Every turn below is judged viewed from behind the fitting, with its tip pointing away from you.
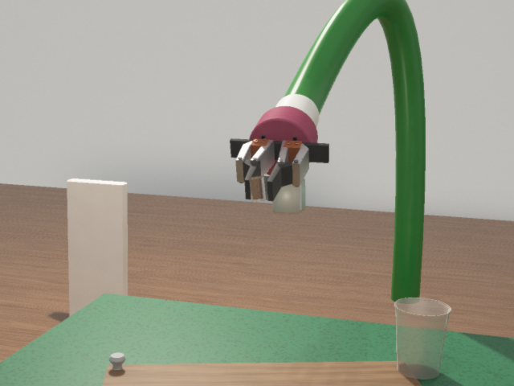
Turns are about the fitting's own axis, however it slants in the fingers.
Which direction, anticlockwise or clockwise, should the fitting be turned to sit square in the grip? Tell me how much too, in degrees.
10.0° anticlockwise
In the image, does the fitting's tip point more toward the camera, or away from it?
toward
